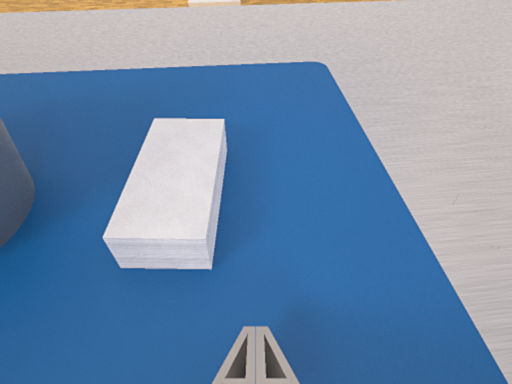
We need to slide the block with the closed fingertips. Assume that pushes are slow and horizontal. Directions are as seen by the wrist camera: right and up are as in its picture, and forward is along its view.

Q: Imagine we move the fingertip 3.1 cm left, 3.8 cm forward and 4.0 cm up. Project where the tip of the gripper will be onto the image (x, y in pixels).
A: (190, 221)

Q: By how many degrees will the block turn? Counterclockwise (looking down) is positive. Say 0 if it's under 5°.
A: 0

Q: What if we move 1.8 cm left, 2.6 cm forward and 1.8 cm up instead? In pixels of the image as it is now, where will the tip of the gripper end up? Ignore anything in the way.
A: (215, 272)

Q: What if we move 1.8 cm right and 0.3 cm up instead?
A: (307, 336)
